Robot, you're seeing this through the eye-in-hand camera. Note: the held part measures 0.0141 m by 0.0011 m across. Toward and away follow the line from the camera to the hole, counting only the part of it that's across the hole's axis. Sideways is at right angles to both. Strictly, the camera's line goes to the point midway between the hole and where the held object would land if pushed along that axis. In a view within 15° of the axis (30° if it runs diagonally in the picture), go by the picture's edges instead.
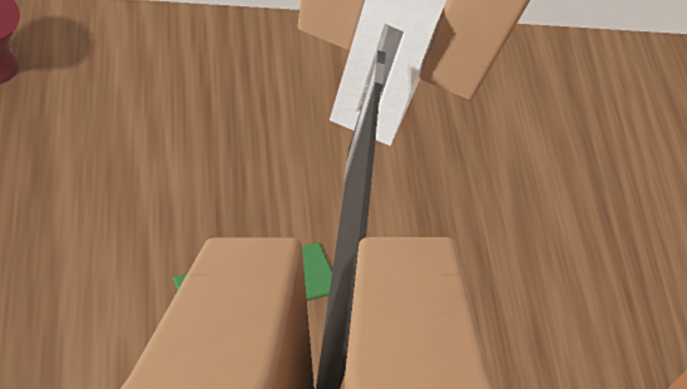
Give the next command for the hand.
Swing the held part's back end 7.7° left and 19.3° away from the camera, pivoting on its tip. Then guide it straight in.
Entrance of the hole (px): (379, 74)
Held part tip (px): (366, 101)
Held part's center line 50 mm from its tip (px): (337, 339)
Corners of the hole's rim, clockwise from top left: (386, 25), (403, 33), (373, 119), (357, 112)
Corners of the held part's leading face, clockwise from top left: (377, 50), (386, 52), (356, 150), (348, 148)
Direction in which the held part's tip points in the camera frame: [-0.01, -0.56, 0.83]
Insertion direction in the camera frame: [0.25, -0.72, 0.65]
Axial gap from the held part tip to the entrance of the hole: 6.1 mm
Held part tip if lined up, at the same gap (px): (365, 102)
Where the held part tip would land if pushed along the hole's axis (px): (380, 73)
